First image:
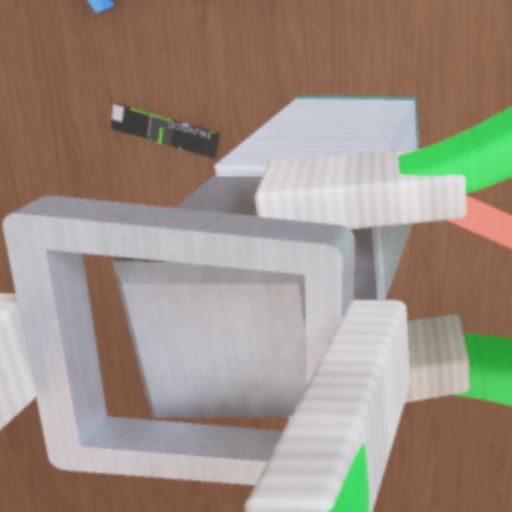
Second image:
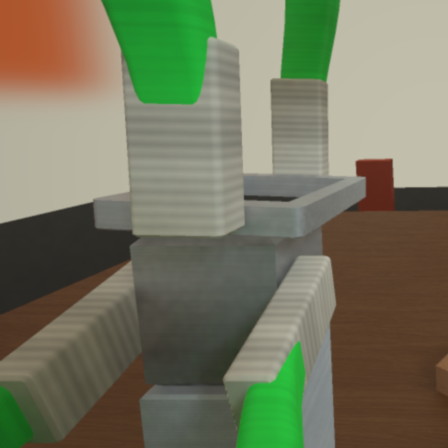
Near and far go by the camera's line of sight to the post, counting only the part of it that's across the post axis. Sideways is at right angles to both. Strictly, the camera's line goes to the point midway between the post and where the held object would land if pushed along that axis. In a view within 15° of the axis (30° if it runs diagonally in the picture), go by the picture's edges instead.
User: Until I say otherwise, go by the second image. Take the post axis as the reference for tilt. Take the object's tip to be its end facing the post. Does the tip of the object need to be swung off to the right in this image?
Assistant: Yes.
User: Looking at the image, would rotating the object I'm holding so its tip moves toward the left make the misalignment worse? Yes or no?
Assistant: Yes
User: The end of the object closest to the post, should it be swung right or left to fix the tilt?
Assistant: It should be swung right.
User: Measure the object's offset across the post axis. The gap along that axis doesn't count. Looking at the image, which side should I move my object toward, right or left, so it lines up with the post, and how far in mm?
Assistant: Left, 3.4 mm
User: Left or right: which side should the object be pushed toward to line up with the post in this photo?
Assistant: left
